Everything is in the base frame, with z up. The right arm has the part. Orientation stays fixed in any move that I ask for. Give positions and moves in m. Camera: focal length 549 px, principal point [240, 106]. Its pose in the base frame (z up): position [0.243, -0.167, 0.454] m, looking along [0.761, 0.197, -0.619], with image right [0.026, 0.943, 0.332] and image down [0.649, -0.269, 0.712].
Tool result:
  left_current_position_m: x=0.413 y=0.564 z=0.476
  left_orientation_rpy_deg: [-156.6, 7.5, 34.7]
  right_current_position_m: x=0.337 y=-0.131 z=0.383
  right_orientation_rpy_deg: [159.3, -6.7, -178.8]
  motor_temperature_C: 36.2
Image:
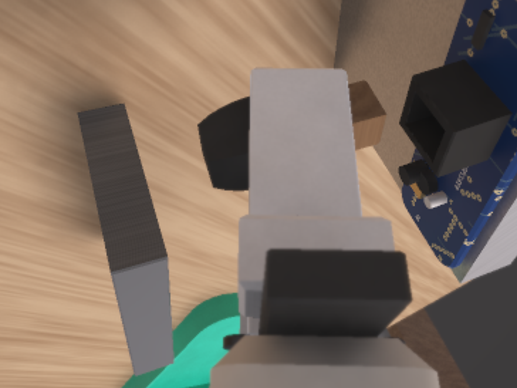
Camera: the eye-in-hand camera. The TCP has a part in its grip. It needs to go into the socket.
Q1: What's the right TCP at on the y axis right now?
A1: -0.131
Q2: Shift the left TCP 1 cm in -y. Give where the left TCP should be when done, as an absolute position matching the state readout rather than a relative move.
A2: x=0.413 y=0.554 z=0.476
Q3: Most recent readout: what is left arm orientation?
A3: [-156.6, 7.5, 34.7]
